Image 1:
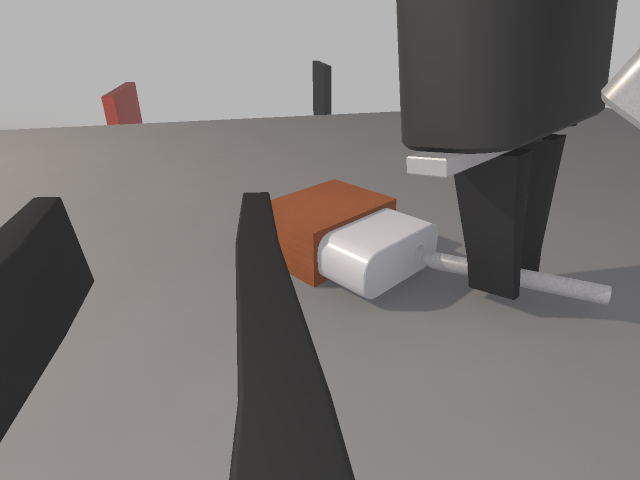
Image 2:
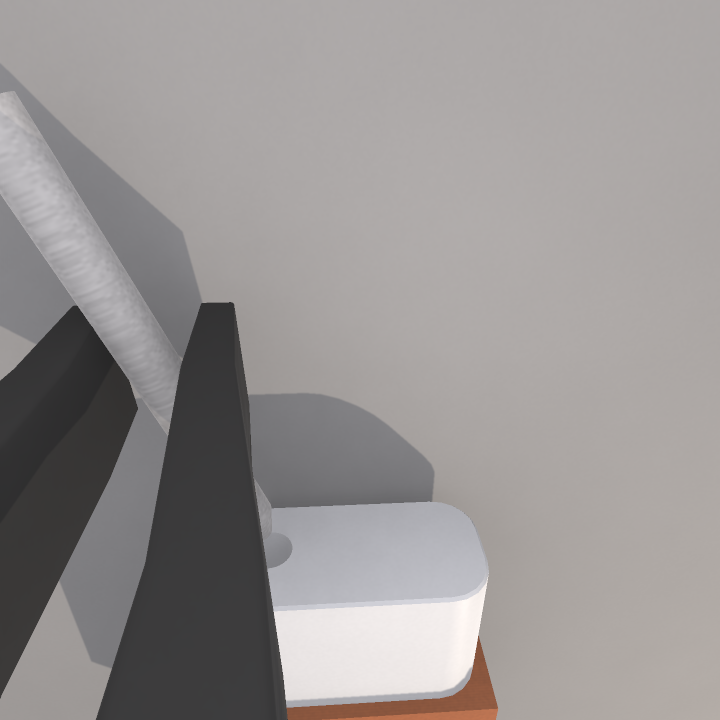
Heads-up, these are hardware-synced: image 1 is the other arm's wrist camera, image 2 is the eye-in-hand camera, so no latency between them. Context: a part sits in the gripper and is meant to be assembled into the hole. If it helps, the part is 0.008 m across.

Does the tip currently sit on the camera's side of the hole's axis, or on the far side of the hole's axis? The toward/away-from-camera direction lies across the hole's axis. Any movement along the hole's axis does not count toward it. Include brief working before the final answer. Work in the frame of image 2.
Image 2: tip at [262, 533], hole at [269, 549]
Image 1: tip at [423, 257], hole at [418, 253]
Let g be the gap along the axis, d the offset away from image 2's camera, and s the offset to the right in image 2
s ≈ -0.9 mm
In image 2 it looks 3.1 mm out along the axis: 0.67 g + 0.74 d = 3.1
In image 1 it looks 1.3 mm across the axis (down is positive): 0.74 d + 0.67 s = 1.3
Solving: g = 1.8 mm, d = 2.6 mm
Answer: Far side
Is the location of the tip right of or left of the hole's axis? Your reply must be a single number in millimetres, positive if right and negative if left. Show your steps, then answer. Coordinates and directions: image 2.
Tip at [262, 533], hole at [269, 549]
Gap along the axis ≈ 1.9 mm
Pushed straight in, it lands at [263, 540]
Its miss has a component of 5.0 px left
Scale that way ≈ 5.49 px/mm
Offset = 5.0 / 5.49 = 0.9 mm
Answer: -0.9
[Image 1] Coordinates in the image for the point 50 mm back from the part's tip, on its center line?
[536, 280]
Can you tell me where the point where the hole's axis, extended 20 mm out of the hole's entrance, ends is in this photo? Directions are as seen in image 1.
[455, 268]
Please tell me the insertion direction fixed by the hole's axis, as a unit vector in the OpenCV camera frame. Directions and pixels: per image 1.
[-0.69, -0.32, 0.65]
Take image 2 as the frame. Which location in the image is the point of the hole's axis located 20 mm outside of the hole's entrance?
[260, 465]
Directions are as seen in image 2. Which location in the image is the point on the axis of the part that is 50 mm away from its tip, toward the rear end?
[112, 303]
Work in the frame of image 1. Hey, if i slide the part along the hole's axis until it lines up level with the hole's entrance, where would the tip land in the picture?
[419, 256]
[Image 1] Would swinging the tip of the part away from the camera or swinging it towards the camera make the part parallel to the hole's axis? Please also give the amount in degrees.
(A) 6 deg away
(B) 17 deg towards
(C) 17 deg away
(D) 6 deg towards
C
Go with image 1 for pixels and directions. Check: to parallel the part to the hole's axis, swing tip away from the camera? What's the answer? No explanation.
Yes
